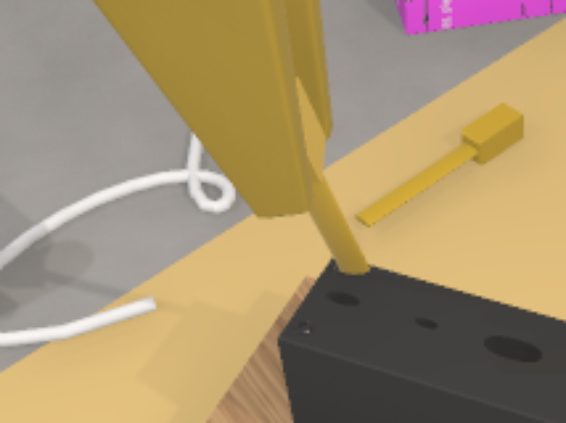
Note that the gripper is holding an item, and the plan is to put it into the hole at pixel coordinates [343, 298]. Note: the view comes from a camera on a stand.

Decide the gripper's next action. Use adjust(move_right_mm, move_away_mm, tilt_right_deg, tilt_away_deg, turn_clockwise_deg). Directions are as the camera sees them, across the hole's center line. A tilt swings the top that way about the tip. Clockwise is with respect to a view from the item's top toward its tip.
adjust(-4.4, -8.0, 10, 20, 18)
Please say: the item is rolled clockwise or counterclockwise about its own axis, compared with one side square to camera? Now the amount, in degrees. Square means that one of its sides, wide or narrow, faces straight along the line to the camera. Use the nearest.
Unclear from this view: probably between 52° clockwise and 24° clockwise. I'd look again from closer, or from another side.
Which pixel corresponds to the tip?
(355, 269)
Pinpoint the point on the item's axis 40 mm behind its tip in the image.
(321, 204)
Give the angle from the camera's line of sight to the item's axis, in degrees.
27°
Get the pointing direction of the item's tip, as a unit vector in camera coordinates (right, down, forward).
[0.12, 0.32, 0.94]
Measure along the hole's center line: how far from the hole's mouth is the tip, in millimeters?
3 mm
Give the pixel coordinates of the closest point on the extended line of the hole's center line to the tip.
(342, 291)
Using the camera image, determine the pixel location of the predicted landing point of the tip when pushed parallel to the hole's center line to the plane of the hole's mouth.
(356, 277)
